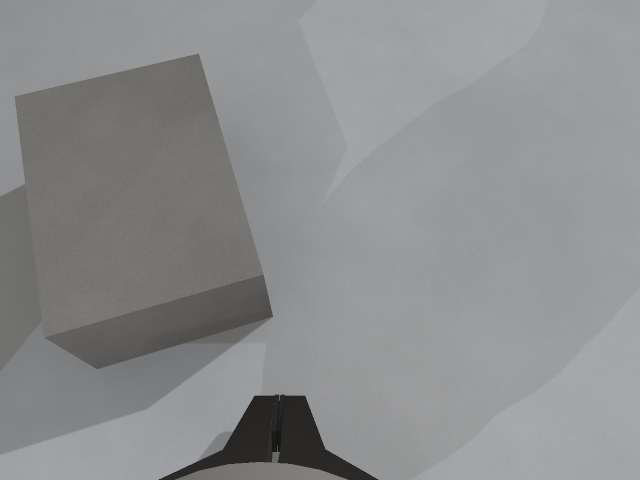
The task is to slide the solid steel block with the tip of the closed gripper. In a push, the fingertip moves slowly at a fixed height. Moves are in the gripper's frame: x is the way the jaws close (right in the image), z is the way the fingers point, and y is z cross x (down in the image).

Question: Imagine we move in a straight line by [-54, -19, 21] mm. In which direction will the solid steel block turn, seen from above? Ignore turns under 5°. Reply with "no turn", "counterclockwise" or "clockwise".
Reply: clockwise

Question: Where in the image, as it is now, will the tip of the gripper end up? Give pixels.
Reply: [108, 312]

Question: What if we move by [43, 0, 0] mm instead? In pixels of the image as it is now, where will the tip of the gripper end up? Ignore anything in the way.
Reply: [425, 404]

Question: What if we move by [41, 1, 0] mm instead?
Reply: [419, 407]

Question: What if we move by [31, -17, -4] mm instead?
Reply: [389, 365]
